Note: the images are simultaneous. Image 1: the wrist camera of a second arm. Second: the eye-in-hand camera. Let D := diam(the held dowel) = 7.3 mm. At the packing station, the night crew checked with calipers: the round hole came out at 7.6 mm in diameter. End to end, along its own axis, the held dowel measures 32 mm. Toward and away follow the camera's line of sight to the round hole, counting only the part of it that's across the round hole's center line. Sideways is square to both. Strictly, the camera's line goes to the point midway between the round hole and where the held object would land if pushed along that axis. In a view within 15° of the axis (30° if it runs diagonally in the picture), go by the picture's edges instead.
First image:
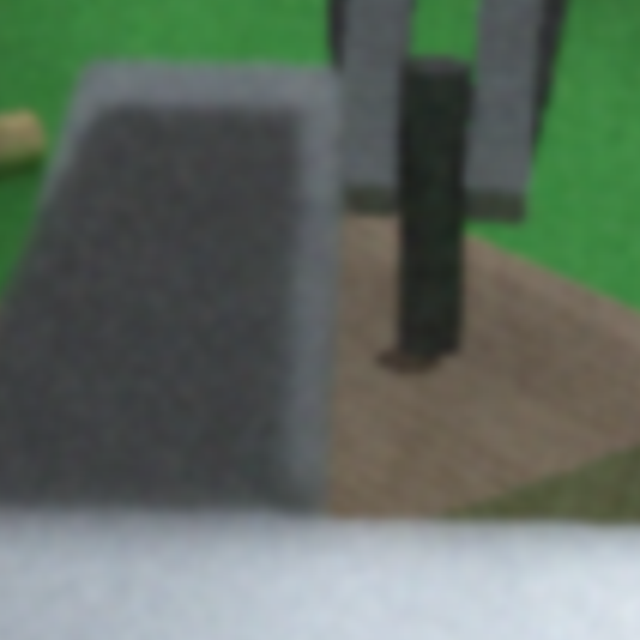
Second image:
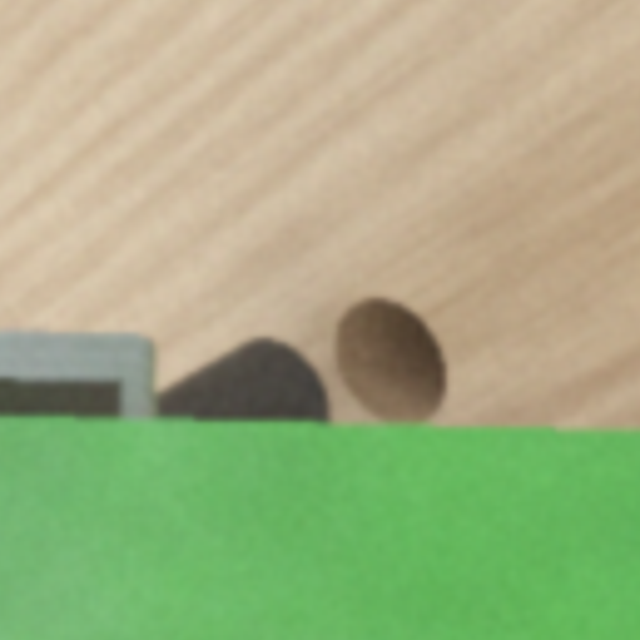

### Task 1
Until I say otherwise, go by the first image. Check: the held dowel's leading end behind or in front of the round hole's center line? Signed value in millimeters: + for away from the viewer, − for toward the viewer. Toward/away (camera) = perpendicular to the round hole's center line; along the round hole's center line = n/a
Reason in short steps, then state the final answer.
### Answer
The first image: tip at [429, 345], round hole at [408, 360]
The second image: tip at [276, 399], round hole at [389, 362]
Let g be the gap along the axis, d the offset away from the first image's camera, and s the offset to the right in the first image
s ≈ 2.2 mm
In the first image it looks 1.6 mm out along the axis: 0.92 g + 0.4 d = 1.6
In the second image it looks 6.4 mm out along the axis: 0.68 g - 0.56 d + 0.47 s = 6.4
Solving: g = 3.9 mm, d = -4.9 mm
So: -4.9
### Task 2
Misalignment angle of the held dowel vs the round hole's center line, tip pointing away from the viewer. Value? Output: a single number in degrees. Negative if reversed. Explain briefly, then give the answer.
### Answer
If it were straight, the held dowel would be seen about 67° from end-on
It's seen about 69° from end-on
Its rear end leans 69 - 67 = 2° away from the viewer, so its tip points toward the viewer
So: -2
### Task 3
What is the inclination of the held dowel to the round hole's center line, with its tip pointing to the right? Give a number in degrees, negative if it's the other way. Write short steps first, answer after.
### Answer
Tip at [429, 345]
30 mm back along its center line: [435, 77]
If it were straight, that would be at [437, 80]
The difference has a component of 2.3 px to the left
At about 9.61 px/mm, that's 2.3 / 9.61 = 0.2 mm
Its rear end leans asin(0.2 / 30) = 0° that way
So: 0
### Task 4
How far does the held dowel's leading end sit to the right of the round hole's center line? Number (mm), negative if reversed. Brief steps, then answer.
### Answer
Tip at [429, 345], round hole at [408, 360]
Gap along the axis ≈ 3.9 mm
Pushed straight in, it lands at [427, 378]
Its miss has a component of 19.6 px to the right
Scale that way ≈ 9.11 px/mm
Offset = 19.6 / 9.11 = 2.2 mm
So: +2.2
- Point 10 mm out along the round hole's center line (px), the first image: [411, 276]
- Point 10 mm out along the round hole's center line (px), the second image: [277, 430]
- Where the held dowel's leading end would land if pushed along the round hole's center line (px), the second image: [319, 374]
